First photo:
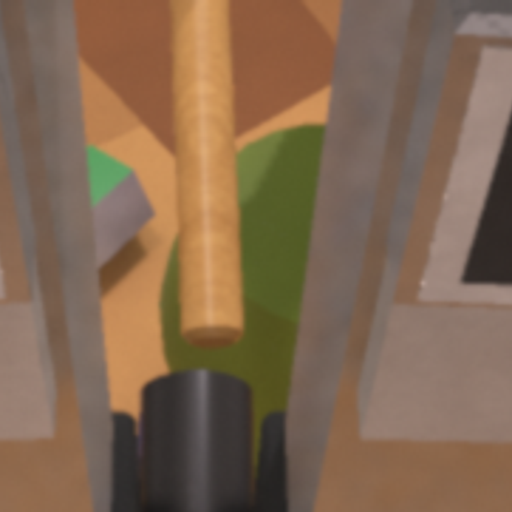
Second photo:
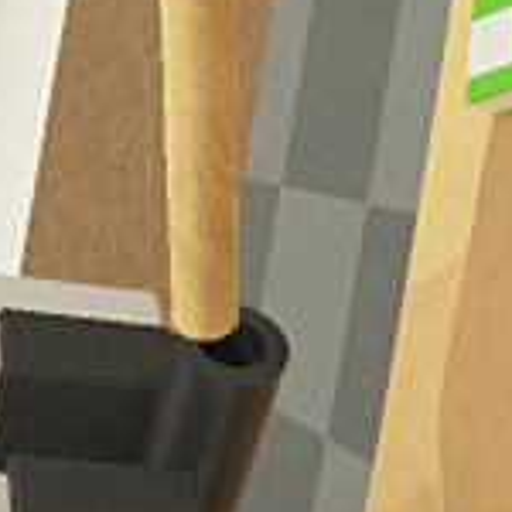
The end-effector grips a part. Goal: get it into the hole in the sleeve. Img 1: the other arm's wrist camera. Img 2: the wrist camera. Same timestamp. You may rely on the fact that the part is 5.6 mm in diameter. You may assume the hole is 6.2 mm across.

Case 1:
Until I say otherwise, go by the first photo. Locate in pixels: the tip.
[212, 342]
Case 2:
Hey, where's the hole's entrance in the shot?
[196, 394]
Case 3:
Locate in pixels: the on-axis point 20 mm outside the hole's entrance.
[195, 209]
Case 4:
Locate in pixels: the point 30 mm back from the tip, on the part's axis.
[201, 45]
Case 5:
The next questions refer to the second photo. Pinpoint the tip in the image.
[205, 324]
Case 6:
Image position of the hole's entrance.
[232, 343]
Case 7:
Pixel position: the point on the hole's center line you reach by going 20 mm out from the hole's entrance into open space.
[282, 170]
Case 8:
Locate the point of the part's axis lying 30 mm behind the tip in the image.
[199, 34]
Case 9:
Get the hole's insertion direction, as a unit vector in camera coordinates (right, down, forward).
[-0.19, 0.84, 0.51]
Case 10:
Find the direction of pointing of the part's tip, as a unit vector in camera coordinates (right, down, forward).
[0.02, 0.86, 0.51]
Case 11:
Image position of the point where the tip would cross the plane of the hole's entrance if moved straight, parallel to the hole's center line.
[197, 353]
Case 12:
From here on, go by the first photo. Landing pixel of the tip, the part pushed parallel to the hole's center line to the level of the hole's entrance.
[213, 379]
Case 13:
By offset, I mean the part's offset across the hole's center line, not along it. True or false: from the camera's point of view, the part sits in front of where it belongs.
True
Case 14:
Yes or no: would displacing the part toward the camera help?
No
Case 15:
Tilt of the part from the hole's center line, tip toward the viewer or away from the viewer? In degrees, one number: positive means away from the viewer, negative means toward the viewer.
12
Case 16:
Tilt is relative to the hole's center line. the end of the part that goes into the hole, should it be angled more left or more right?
left
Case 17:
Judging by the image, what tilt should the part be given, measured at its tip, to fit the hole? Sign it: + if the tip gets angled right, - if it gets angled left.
-2°
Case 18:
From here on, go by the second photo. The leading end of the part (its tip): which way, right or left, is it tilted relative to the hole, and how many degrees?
Right, 12°
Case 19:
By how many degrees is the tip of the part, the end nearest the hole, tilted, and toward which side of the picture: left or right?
12° to the right
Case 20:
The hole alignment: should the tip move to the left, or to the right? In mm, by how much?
right, 2.7 mm
